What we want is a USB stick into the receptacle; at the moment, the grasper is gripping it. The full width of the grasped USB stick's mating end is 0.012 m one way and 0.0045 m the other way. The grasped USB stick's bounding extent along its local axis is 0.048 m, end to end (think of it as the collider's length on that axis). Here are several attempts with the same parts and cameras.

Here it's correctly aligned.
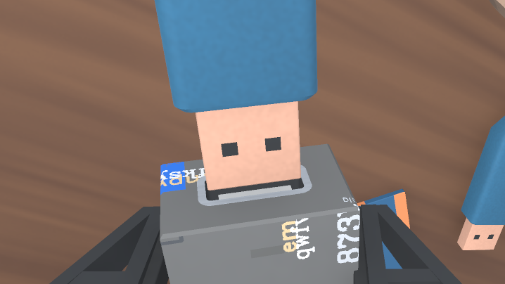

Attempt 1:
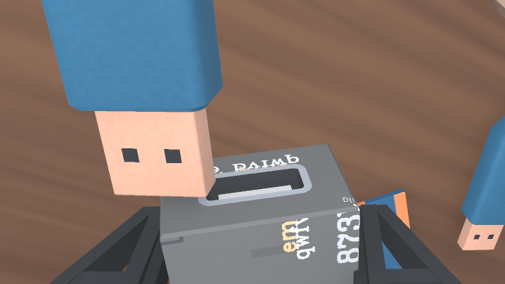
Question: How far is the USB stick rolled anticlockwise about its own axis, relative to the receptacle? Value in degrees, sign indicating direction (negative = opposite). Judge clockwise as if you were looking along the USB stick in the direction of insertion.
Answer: -18.8

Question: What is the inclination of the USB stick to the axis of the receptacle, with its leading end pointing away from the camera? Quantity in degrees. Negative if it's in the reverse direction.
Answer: -6.0
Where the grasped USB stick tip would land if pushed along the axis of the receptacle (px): (167, 194)

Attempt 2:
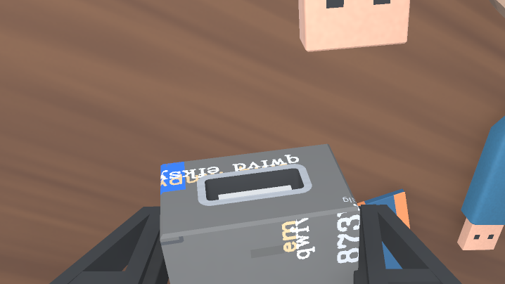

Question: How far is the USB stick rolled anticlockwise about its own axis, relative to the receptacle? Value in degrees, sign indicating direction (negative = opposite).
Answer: -1.2

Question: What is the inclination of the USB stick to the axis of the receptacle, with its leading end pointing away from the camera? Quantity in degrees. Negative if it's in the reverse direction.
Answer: 0.0

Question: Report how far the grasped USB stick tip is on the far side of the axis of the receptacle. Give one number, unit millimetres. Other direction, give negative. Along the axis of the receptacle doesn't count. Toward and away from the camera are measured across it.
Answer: 3
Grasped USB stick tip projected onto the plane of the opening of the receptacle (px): (350, 169)

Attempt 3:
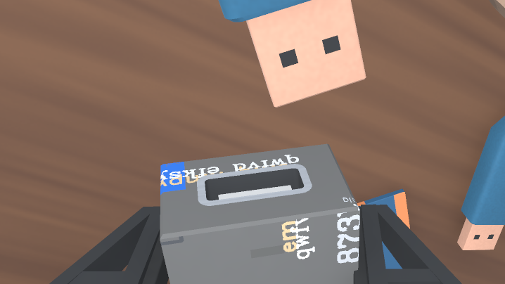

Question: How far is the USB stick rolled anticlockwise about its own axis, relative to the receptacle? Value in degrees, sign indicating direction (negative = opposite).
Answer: 0.0

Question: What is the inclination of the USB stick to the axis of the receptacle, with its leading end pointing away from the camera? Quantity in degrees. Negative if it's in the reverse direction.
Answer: 1.5

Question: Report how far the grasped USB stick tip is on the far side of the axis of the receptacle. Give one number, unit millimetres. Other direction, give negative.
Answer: 4
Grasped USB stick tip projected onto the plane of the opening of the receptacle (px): (318, 164)

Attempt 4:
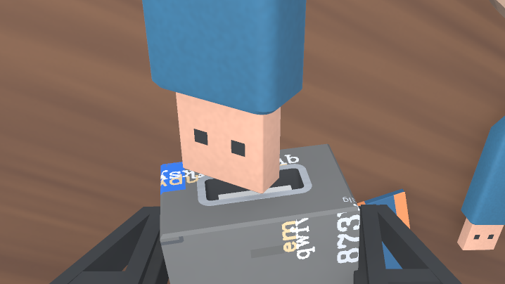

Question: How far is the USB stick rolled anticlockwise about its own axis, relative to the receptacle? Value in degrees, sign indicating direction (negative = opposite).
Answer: -37.7

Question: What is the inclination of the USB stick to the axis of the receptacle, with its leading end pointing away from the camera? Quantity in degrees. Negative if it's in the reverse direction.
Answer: 0.7
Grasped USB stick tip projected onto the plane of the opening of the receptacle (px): (232, 185)

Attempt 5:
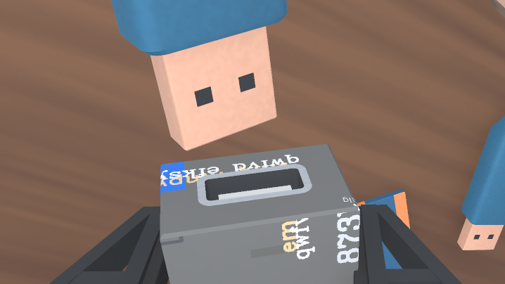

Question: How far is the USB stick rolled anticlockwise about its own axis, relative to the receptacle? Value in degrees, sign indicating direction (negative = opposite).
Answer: 22.3

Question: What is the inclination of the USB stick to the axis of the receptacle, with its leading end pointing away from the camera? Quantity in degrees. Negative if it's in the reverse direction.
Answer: 0.3

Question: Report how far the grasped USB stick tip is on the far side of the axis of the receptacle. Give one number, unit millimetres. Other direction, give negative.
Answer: -2
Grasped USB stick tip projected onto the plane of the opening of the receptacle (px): (233, 195)
